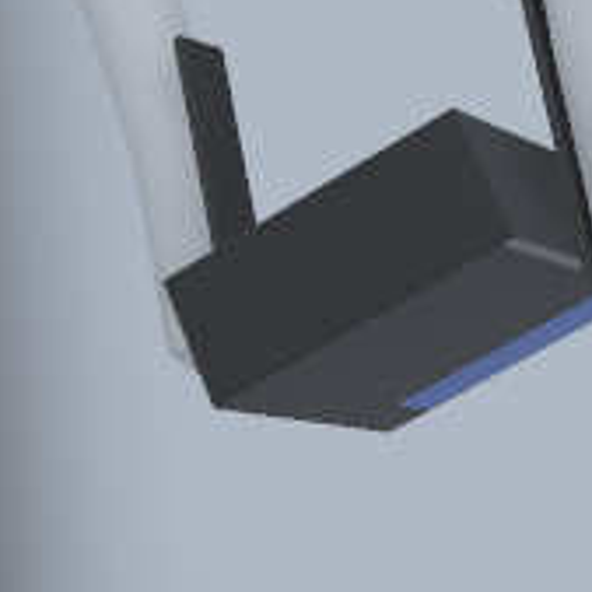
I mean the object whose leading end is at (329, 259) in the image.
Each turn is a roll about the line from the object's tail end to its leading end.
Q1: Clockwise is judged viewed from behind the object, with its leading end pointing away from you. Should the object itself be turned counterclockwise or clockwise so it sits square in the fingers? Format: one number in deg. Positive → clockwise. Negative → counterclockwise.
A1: -15
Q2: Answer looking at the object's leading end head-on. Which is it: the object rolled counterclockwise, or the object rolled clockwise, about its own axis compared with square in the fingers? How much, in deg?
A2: counterclockwise, 15°
